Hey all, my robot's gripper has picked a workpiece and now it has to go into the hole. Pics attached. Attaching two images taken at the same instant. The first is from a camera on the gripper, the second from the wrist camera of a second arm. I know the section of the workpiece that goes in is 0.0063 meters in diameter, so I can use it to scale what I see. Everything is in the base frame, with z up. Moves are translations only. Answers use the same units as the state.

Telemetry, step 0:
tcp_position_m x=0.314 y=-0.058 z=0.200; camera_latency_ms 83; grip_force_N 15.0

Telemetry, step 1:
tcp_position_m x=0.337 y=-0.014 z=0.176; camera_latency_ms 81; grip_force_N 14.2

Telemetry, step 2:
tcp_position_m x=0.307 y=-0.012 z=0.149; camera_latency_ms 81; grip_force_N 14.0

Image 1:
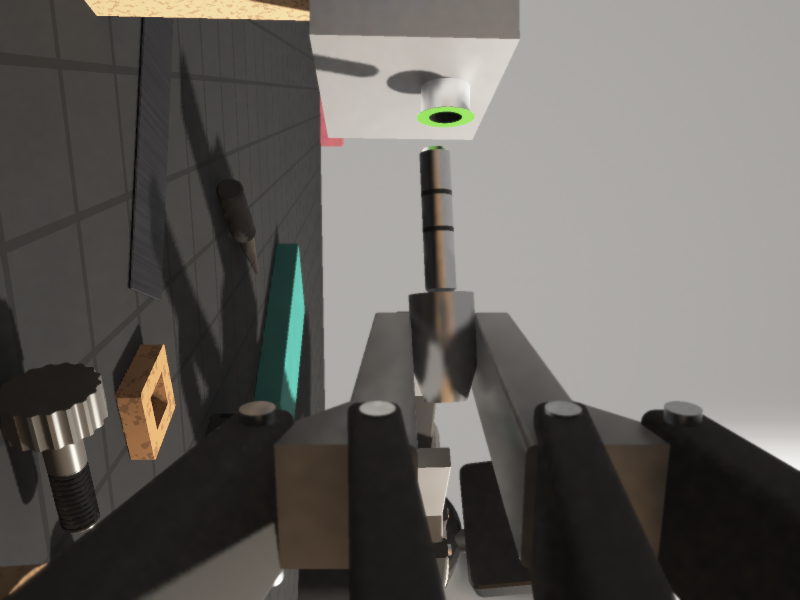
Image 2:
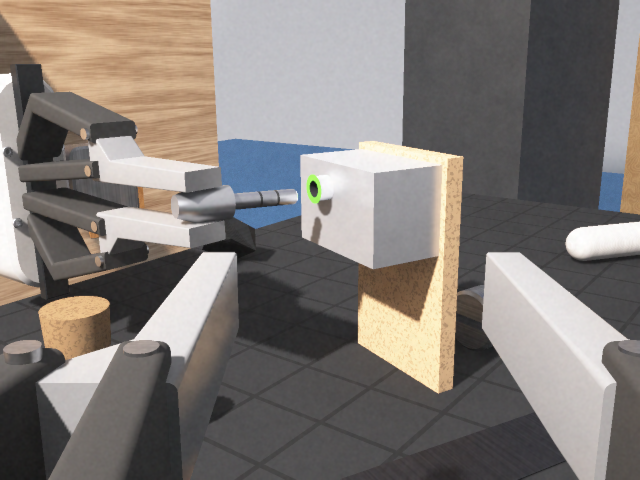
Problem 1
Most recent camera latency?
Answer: 81 ms
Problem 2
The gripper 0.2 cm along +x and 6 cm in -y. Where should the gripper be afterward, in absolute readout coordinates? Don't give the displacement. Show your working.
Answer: Now at x=0.307 y=-0.012 z=0.149
Move by x=0.002 y=-0.060 z=0.000
x: 0.307 + 0.002 = 0.309
y: -0.012 - 0.060 = -0.072
z: 0.149 + 0.000 = 0.149
Final answer: x=0.309 y=-0.072 z=0.149
